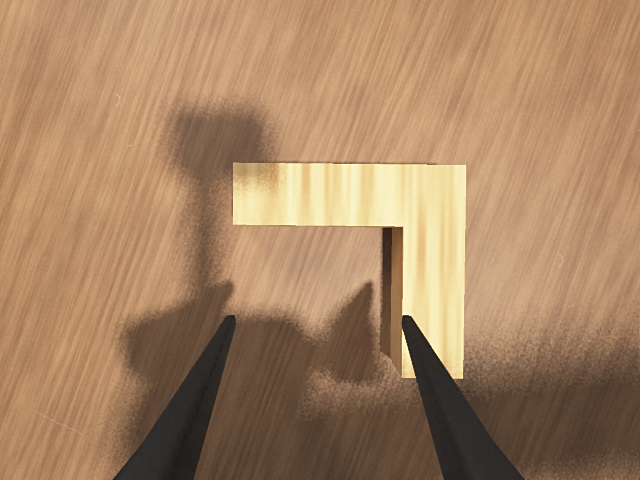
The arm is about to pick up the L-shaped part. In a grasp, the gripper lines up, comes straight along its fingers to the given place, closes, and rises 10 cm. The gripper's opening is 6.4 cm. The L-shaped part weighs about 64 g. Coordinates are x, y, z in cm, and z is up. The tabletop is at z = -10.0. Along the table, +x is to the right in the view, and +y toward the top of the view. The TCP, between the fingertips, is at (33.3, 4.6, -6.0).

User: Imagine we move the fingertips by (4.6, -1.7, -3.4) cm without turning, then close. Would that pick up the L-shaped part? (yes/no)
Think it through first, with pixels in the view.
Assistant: Open fingertips: (349, 340) and (483, 340)
Their height above the table: 0.6 cm
Way in: clear.
The fingers overlap it by 2.2 cm from their tips.
Width at the pads: 2.6 cm
Once gripped, the pads press on it head-on.
Weight: about 64 g
Center of mass: (378, 237)
The pads can hold that.
Answer: yes
